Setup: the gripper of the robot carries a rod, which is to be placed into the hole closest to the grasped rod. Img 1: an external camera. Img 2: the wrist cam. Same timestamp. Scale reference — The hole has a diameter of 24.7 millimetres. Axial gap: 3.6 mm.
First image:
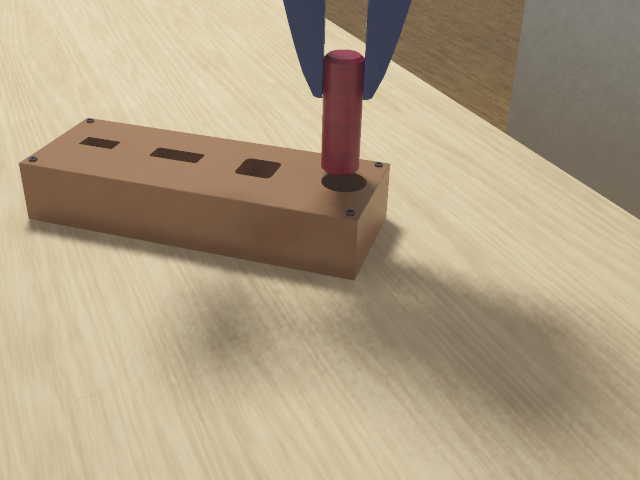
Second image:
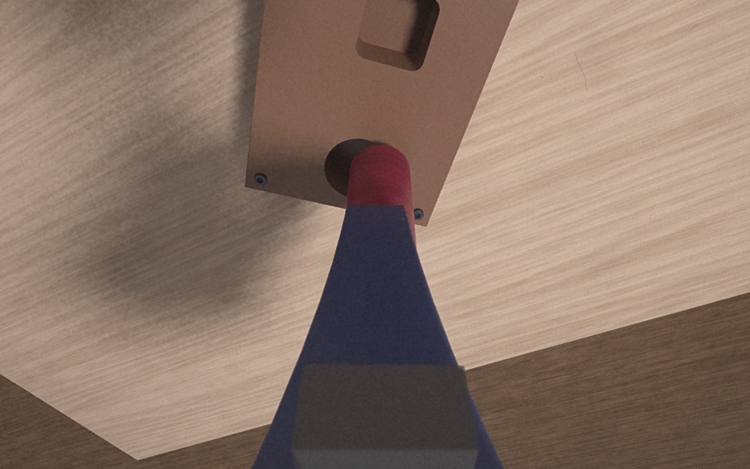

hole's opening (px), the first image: (344, 181)
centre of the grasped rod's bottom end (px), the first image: (339, 169)
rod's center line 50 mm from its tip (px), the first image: (343, 81)
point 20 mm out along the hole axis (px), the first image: (345, 147)
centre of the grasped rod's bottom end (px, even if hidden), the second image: (379, 168)
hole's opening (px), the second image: (358, 170)
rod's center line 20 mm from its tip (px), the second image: (379, 200)
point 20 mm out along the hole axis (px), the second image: (356, 201)
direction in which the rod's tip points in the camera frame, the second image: [0.01, -0.63, 0.78]
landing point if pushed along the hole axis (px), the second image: (380, 163)
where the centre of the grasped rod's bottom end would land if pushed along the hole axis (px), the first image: (339, 175)
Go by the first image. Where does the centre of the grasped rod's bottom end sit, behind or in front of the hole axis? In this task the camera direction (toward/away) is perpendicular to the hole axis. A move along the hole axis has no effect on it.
behind
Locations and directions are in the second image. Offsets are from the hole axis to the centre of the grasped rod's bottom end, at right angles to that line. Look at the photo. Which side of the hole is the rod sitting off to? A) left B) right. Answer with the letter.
B
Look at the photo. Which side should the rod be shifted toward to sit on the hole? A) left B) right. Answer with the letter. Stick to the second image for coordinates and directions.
A
